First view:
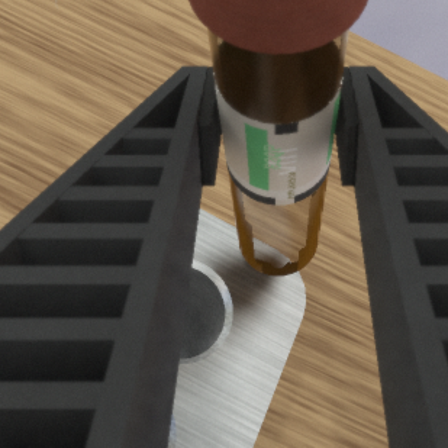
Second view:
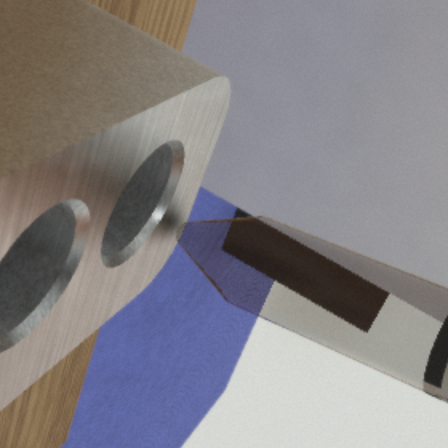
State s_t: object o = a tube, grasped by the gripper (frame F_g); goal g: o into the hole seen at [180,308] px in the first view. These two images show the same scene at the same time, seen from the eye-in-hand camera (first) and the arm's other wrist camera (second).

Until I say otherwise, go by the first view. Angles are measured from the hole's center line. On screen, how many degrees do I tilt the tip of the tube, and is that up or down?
5°, down
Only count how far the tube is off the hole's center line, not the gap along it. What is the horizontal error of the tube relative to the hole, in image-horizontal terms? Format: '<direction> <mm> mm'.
right 21.9 mm
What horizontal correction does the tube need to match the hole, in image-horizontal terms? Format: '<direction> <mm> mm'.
left 21.9 mm
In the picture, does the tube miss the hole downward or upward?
It misses upward in the picture.
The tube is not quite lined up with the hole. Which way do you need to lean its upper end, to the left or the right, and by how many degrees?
To the right, 19°
